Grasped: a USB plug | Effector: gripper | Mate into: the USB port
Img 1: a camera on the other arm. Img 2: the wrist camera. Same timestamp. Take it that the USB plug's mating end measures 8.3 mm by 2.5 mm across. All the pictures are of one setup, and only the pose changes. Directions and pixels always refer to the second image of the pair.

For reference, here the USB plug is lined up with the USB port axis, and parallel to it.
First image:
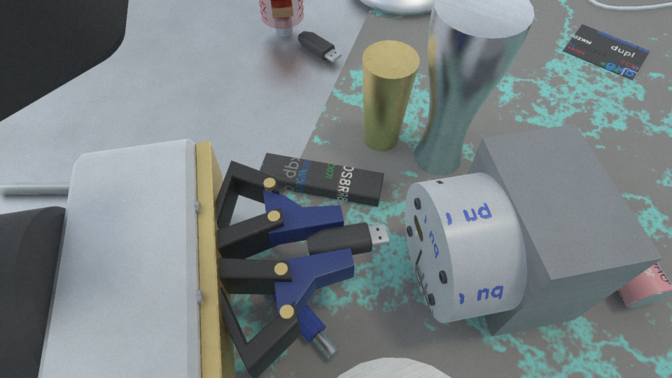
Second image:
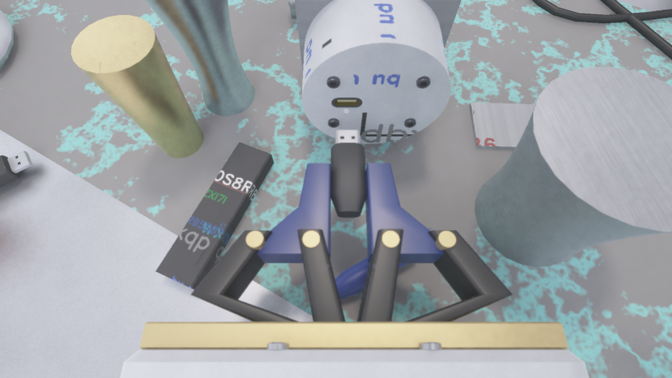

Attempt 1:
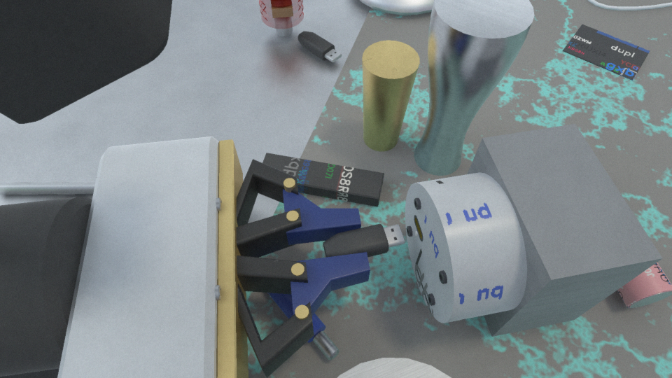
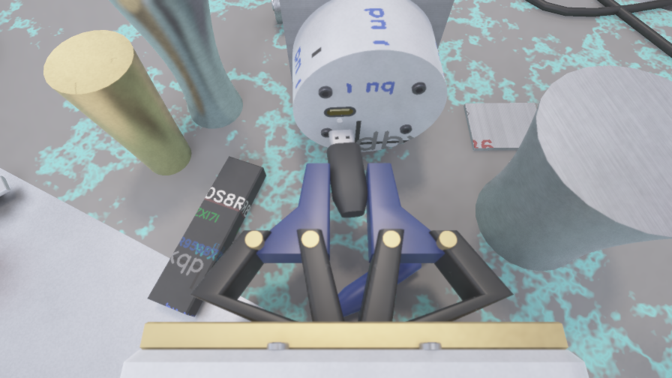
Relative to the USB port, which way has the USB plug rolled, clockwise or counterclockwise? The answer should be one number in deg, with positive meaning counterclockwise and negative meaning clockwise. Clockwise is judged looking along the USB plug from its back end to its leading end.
-3.4
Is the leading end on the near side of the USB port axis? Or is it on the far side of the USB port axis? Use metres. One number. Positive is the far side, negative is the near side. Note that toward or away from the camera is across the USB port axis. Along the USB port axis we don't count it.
0.0024
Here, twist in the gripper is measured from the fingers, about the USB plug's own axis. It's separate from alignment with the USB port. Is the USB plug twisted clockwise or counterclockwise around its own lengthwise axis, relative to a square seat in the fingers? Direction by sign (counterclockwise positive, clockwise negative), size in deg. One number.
-3.4
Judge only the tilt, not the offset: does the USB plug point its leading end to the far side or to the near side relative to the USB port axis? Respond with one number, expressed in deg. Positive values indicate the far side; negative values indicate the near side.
-0.4
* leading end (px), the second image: [340, 131]

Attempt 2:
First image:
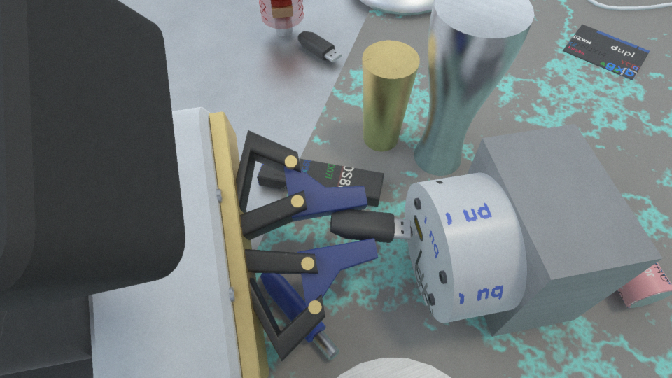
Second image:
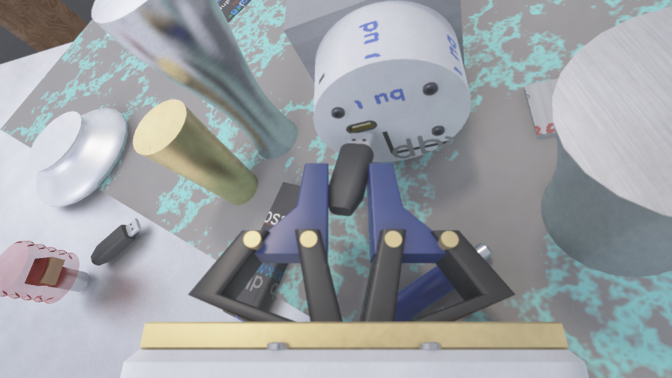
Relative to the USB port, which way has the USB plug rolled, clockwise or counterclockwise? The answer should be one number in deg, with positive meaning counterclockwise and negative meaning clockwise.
-5.4
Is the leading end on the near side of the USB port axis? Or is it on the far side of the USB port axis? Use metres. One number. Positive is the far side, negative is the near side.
0.0000
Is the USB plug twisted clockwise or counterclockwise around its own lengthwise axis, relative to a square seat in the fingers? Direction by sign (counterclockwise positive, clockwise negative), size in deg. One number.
15.5
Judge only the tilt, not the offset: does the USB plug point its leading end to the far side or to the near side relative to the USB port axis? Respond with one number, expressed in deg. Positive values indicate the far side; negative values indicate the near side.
4.5
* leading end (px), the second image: [361, 135]

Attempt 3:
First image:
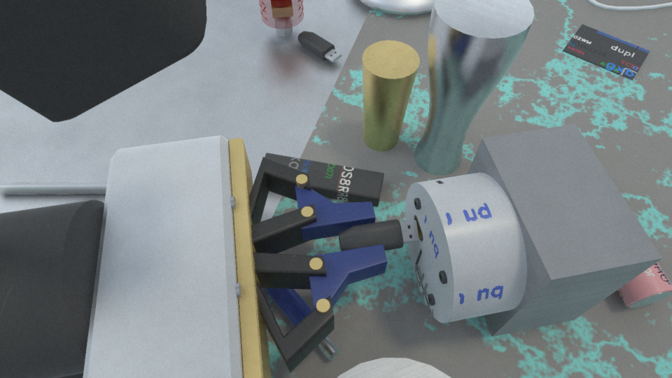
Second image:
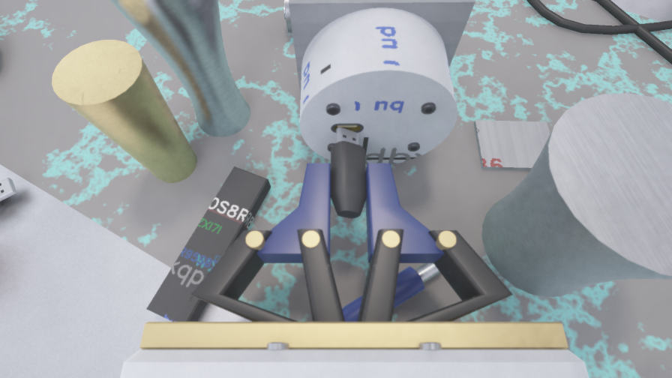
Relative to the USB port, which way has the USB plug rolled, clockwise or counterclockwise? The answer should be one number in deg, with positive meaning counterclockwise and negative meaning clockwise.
-27.9
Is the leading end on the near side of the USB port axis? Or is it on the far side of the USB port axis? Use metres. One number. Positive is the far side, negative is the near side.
0.0016
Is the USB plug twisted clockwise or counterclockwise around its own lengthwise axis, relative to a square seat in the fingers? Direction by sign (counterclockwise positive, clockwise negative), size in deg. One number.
-27.9
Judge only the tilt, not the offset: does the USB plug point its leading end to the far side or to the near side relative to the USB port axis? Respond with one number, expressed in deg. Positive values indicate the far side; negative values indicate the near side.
0.1
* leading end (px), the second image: [347, 131]

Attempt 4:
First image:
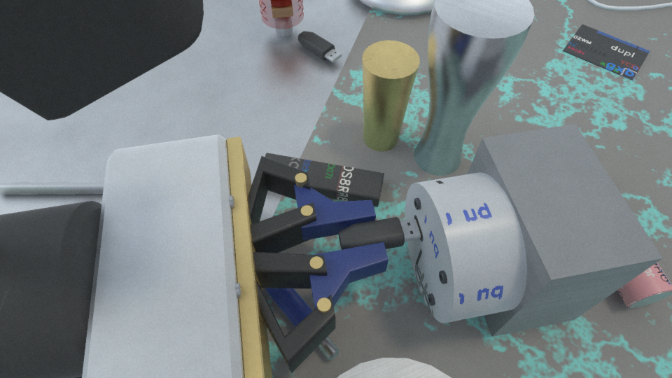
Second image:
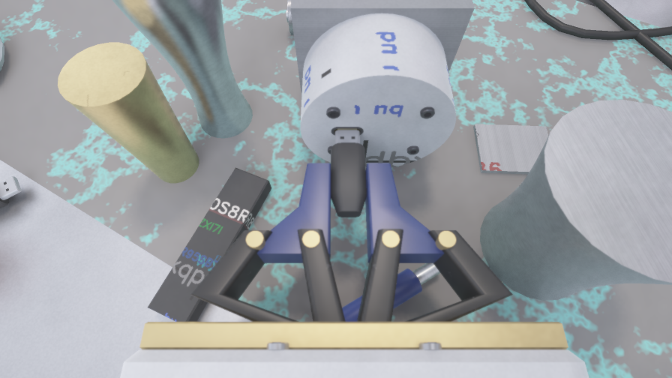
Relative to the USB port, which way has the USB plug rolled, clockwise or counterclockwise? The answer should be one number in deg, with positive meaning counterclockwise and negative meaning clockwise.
0.0
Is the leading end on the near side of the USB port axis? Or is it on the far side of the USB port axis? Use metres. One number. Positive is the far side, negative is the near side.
0.0000
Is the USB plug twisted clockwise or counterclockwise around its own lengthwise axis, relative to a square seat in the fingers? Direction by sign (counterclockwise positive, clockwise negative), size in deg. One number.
0.0
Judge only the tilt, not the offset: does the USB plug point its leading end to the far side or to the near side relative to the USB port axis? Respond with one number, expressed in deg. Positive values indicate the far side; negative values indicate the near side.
0.4
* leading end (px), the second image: [347, 131]
